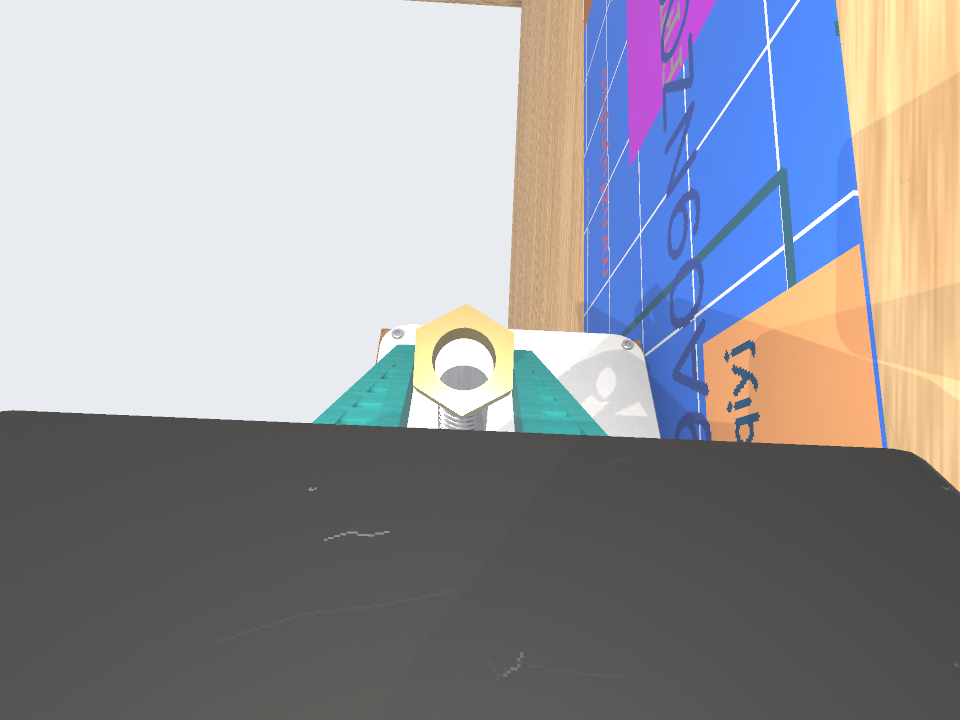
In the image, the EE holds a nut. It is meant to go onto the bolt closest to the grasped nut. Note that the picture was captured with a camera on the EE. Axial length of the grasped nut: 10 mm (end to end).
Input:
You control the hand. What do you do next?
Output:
Tilt the nut's rear end 30° away from the viewer, pivoting on its leading end. Move the nut 3 mm away from the viewer. Then slide it straight on.
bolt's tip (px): (464, 384)
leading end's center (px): (464, 367)
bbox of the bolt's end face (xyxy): [438, 364, 489, 405]
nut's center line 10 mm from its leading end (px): (464, 359)
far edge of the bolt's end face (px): (465, 364)
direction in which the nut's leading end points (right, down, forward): [-0.02, 0.17, 0.98]
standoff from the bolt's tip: 9 mm
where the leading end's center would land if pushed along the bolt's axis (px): (463, 393)
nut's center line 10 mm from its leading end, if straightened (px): (465, 335)
